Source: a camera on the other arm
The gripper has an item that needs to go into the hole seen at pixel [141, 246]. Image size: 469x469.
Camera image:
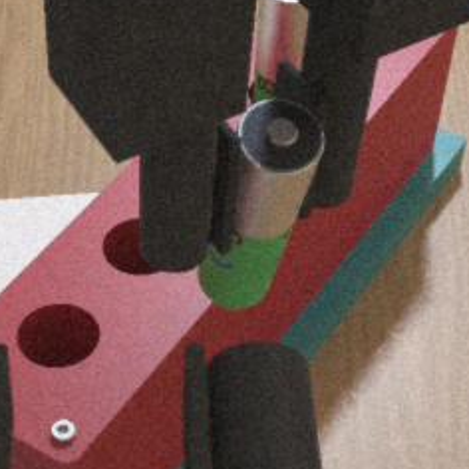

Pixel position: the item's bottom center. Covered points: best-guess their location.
(233, 276)
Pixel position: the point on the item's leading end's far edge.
(234, 244)
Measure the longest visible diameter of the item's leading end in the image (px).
73 px
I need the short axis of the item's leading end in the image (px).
64 px
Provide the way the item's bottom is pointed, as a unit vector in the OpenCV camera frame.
[-0.09, 0.38, 0.92]
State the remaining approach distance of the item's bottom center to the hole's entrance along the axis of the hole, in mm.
8.6 mm
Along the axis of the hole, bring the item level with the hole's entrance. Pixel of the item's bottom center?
(232, 305)
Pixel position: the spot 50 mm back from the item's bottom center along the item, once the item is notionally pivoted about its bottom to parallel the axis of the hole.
(243, 72)
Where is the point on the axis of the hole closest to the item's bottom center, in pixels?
(140, 216)
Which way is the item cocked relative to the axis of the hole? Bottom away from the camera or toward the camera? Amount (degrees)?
Away, 15 degrees
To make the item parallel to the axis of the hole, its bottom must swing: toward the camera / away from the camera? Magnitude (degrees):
Toward, 15 degrees
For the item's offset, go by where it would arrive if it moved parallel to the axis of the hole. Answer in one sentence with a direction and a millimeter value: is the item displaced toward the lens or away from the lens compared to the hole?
It is displaced 16.4 mm toward the lens.
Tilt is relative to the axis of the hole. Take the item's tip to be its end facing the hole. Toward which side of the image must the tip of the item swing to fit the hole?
Right
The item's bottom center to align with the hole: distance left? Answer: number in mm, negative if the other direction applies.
18.6
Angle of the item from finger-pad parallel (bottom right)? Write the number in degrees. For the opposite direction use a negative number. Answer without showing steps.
2
